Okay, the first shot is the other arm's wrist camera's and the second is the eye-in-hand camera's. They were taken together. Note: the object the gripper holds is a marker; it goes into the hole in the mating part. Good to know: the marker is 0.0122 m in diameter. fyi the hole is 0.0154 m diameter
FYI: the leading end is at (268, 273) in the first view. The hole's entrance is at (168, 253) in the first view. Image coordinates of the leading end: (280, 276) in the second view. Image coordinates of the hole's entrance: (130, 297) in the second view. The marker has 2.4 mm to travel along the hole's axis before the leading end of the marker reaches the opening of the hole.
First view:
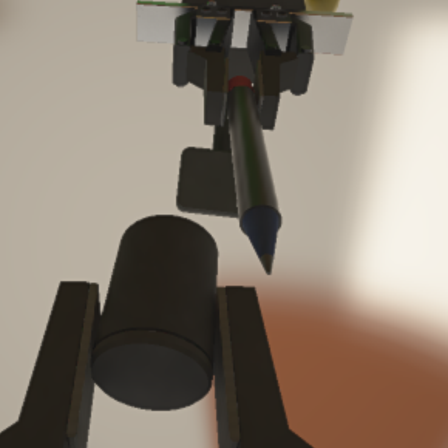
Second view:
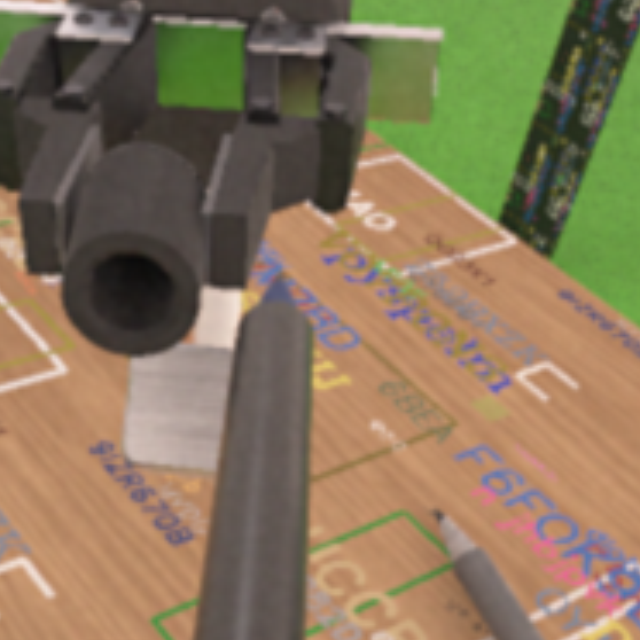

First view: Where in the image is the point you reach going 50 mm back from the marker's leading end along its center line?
(252, 174)
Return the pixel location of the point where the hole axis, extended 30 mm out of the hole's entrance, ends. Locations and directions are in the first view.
(179, 182)
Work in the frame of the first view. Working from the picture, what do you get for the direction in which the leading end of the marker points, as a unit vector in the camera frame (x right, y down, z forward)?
[-0.06, 0.61, -0.79]
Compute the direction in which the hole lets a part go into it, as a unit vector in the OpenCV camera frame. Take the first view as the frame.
[-0.12, 0.67, -0.74]
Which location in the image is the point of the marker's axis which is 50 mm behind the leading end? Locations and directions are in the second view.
(267, 431)
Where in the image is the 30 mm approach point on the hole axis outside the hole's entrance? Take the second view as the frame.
(115, 396)
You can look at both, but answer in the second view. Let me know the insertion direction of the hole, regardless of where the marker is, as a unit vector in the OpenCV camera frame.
[-0.01, -0.69, 0.72]
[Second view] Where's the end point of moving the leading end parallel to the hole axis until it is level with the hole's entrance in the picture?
(280, 269)
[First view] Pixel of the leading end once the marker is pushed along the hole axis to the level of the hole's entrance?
(269, 280)
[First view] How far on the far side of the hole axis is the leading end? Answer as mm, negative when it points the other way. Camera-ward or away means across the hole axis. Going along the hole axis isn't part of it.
7.9
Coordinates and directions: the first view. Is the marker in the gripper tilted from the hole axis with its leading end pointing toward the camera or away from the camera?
Toward
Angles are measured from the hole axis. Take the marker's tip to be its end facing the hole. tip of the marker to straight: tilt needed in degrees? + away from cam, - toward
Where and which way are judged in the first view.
+5°
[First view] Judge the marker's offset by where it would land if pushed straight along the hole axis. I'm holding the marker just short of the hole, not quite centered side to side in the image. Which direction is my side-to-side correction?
Leftward.
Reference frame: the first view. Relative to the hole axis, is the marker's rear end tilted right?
No
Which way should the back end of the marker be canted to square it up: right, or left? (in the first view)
It should be canted right.
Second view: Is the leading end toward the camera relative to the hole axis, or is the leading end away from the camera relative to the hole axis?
Toward
